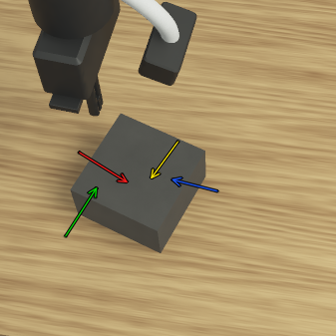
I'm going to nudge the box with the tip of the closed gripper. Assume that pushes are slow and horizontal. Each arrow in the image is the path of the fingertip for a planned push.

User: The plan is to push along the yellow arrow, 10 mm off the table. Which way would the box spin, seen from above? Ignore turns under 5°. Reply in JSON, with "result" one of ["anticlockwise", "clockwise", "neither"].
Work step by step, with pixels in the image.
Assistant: The push goes from (178, 141) to (151, 177).
In the image, it goes mostly down.
The center of mass is at (140, 182). Projected to the push's height, it's at (141, 189).
The push's line passes through the center of mass.
Pushing down, through the center of mass, slides it with almost no turn.
Answer: {"result": "neither"}
